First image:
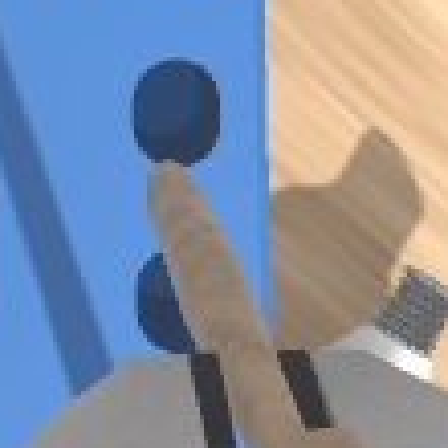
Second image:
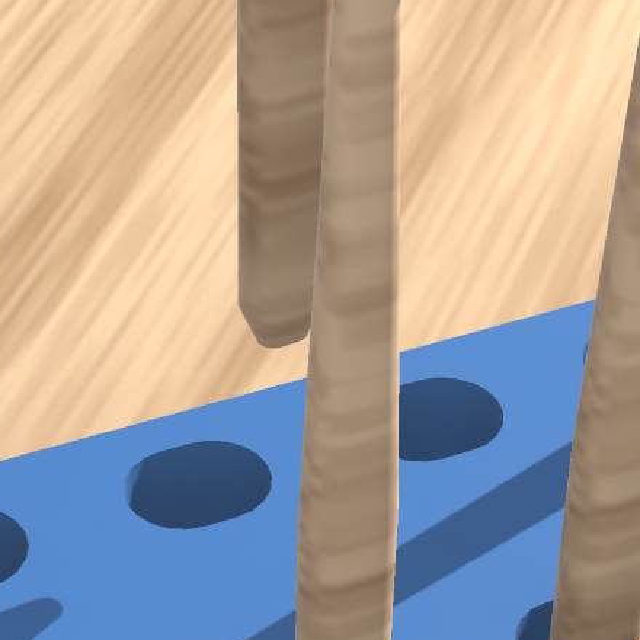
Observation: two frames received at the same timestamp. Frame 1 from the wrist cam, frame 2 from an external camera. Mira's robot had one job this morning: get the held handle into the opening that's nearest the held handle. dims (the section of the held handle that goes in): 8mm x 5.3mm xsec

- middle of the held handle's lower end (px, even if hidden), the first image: (167, 190)
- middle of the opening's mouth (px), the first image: (176, 113)
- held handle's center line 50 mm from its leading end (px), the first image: (203, 273)
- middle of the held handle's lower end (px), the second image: (281, 334)
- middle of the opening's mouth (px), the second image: (197, 484)
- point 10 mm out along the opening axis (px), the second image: (196, 401)
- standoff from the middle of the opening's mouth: 17 mm
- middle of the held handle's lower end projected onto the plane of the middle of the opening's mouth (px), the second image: (280, 479)
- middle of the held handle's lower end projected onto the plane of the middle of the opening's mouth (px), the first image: (158, 170)
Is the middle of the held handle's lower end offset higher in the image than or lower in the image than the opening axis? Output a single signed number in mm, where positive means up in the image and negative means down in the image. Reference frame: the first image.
-7
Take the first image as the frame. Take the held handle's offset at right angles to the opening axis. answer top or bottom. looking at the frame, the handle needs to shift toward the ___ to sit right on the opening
top
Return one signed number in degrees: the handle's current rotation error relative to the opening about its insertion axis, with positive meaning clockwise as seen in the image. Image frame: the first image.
-4
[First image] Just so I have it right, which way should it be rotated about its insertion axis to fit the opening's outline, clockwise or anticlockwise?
Clockwise
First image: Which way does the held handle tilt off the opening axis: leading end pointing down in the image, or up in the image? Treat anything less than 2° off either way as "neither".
neither
